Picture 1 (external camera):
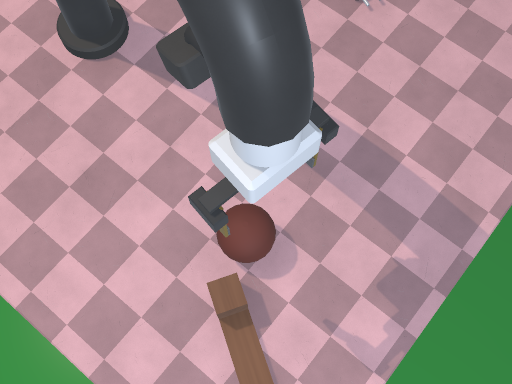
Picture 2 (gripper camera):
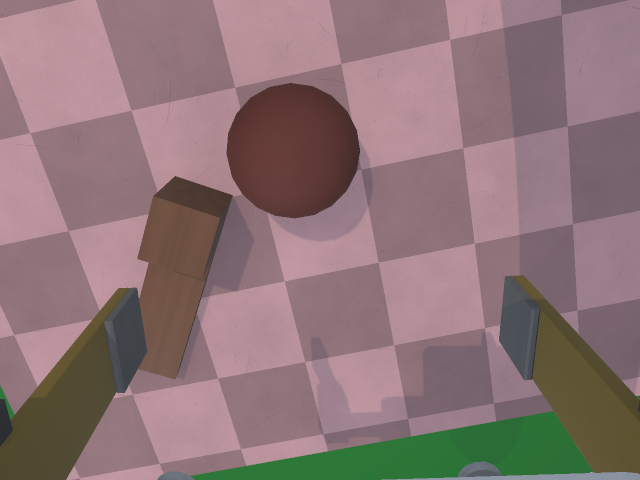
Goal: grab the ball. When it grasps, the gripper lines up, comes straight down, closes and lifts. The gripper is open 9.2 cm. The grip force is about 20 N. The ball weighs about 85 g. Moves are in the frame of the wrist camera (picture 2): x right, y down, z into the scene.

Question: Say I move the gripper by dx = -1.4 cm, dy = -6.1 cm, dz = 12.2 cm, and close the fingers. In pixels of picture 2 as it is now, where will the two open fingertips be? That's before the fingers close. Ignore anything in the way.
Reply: (197, 156) and (386, 150)

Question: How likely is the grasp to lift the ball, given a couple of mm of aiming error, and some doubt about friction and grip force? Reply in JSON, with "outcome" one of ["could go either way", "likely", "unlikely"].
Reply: {"outcome": "likely"}
